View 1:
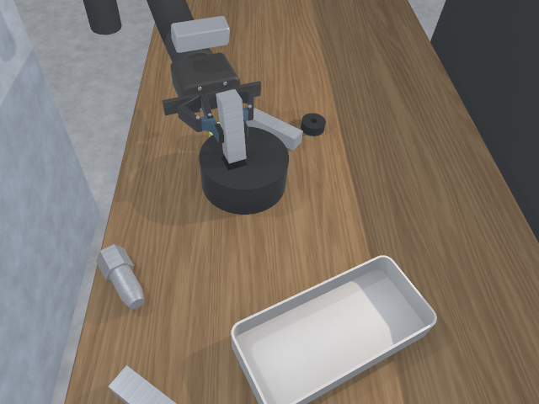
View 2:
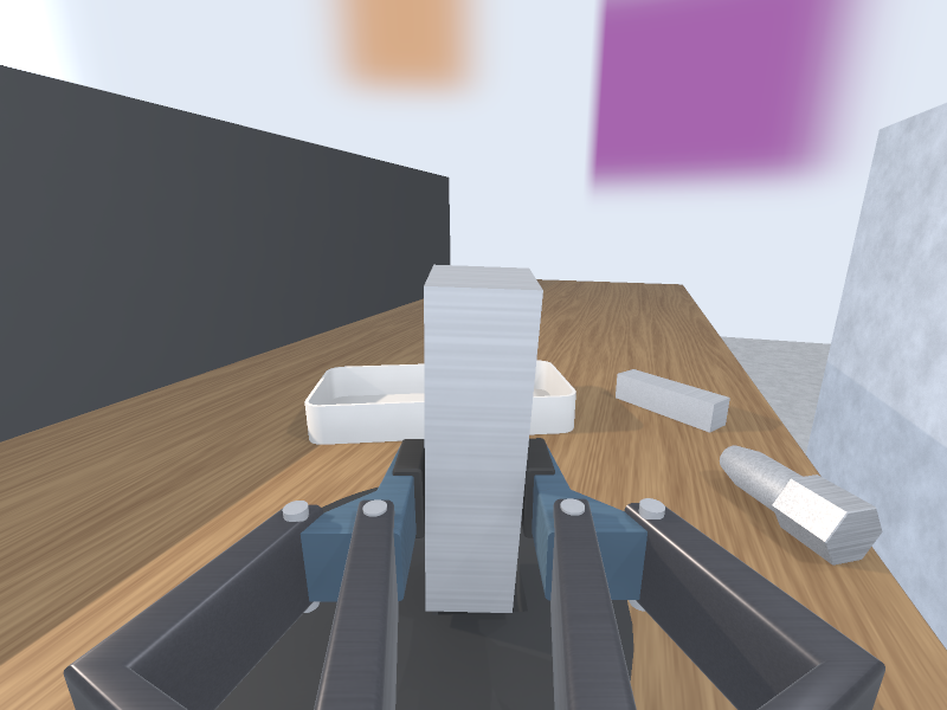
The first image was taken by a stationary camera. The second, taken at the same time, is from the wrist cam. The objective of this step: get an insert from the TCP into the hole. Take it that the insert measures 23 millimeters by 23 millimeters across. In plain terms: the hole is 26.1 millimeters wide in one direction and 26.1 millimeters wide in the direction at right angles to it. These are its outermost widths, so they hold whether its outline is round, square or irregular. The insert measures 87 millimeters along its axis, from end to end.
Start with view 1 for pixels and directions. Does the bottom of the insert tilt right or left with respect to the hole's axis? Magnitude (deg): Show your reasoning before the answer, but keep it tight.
Bottom at [234, 155]
50 mm back along its center line: [231, 123]
If it were straight, that would be at [234, 125]
The difference has a component of 3.0 px left
At about 0.85 px/mm, that's 3.0 / 0.85 = 3.5 mm
Its top leans asin(3.5 / 50) = 4° that way, so its bottom points right
Answer: Right, 4°
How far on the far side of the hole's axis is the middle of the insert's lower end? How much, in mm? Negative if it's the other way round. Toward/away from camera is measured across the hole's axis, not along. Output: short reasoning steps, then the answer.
View 1: bottom at [234, 155], hole at [234, 160]
View 2: bottom at [469, 576], hole at [477, 576]
Let g be the gap along the axis, d the offset away from view 1's camera, and s the offset to the right in view 1
s ≈ 0.9 mm
In view 1 it looks 6.5 mm out along the axis: 0.71 g + 0.71 d = 6.5
In view 2 it looks 0.2 mm out along the axis: 0.73 g - 0.64 d + 0.22 s = 0.2
Solving: g = 4.3 mm, d = 4.9 mm
Answer: 4.9
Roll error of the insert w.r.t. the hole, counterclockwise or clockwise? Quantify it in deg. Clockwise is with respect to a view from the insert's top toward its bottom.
Clockwise, 2°
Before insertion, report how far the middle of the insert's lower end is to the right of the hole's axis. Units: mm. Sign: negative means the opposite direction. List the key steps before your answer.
Bottom at [234, 155], hole at [234, 160]
Gap along the axis ≈ 4.3 mm
Pushed straight in, it lands at [234, 158]
Its miss has a component of 0.7 px right
Scale that way ≈ 0.79 px/mm
Offset = 0.7 / 0.79 = 0.9 mm
Answer: 0.9
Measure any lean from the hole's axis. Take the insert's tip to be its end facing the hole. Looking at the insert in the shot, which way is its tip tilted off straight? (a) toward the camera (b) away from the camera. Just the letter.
a
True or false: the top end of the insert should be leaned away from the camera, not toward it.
False
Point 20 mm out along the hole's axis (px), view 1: [233, 149]
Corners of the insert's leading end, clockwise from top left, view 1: [223, 152], [240, 148], [246, 158], [229, 163]
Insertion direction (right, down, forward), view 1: [-0.06, 0.63, 0.77]
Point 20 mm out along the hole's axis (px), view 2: [477, 519]
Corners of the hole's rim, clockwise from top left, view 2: [435, 548], [515, 545], [528, 611], [432, 615]
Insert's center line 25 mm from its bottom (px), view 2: [472, 506]
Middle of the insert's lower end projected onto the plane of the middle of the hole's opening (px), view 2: [469, 588]
